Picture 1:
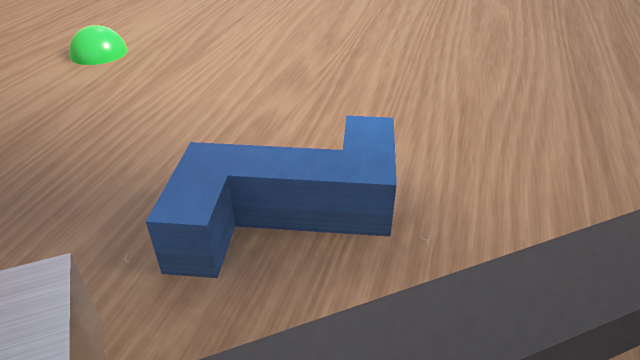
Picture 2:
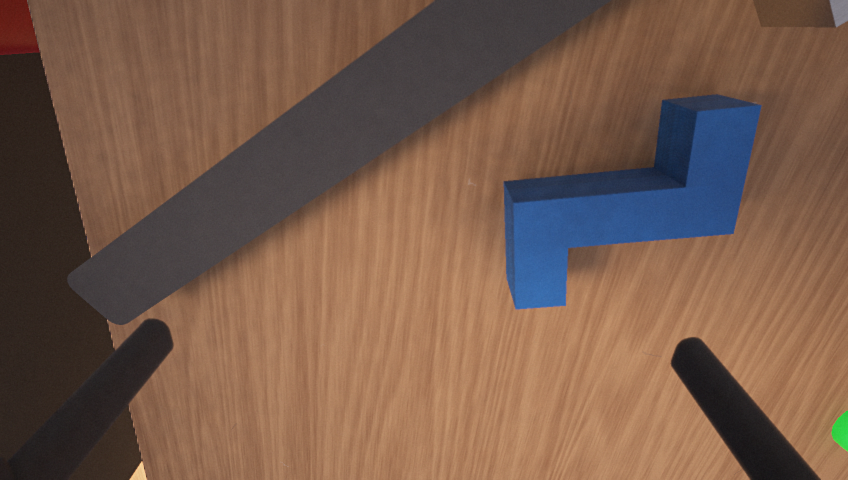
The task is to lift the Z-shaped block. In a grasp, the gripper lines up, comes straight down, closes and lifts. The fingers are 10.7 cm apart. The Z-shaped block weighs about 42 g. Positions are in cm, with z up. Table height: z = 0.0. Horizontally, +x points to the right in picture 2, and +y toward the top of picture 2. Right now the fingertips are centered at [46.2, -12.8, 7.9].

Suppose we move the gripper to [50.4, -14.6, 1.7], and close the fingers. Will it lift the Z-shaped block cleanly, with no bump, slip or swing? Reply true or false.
true
